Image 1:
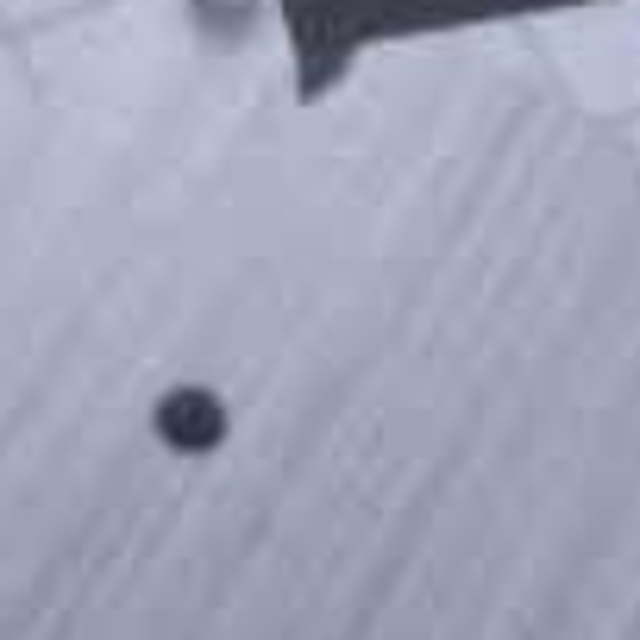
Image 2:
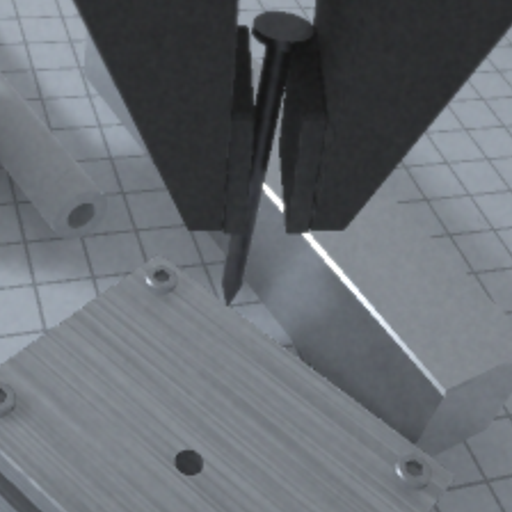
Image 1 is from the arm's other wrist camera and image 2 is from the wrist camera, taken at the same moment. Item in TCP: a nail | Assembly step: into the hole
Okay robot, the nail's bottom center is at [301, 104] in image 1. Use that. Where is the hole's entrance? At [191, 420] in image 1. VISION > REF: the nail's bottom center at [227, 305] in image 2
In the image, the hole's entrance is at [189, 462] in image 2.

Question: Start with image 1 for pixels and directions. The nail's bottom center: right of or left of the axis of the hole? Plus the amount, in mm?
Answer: 0.4 mm left
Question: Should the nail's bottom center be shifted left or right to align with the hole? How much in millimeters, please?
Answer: 0.4 mm right
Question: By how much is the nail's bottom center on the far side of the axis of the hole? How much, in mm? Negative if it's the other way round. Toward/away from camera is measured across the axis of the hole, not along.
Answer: +0.3
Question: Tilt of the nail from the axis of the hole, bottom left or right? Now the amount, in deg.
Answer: Unclear from this view: somewhere between 21.0° left and 6.0° right. I'd look again from closer, or from another side.
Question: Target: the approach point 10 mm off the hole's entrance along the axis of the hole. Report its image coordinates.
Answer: [217, 352]
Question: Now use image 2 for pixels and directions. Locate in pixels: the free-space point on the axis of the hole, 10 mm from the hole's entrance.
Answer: [198, 426]
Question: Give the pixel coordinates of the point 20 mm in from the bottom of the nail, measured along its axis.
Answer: [252, 178]
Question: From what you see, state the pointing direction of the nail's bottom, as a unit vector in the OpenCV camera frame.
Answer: [-0.11, 0.73, 0.67]
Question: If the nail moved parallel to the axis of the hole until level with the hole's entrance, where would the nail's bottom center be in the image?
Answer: [185, 463]
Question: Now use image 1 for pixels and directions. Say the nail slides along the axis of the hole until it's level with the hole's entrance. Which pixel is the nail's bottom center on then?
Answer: [187, 412]
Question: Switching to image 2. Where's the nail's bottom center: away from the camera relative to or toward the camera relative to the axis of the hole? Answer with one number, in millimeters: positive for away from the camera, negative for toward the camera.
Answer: -0.3
